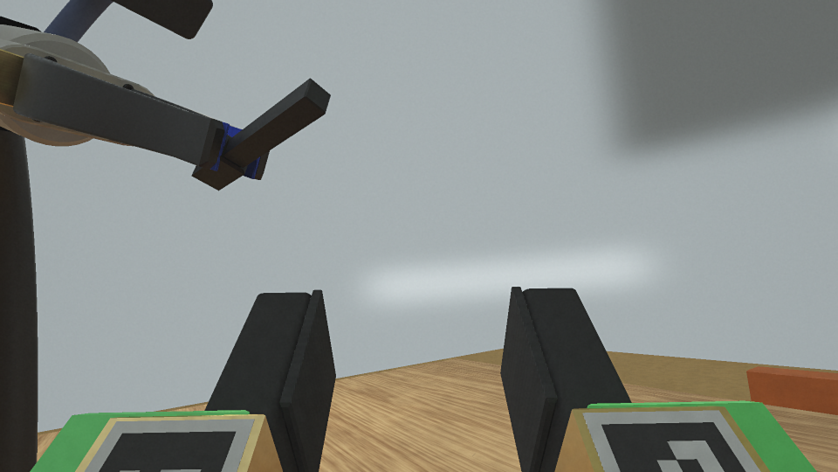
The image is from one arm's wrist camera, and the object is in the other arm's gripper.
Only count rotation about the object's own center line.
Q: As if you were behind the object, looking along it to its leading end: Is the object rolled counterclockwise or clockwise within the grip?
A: Counterclockwise
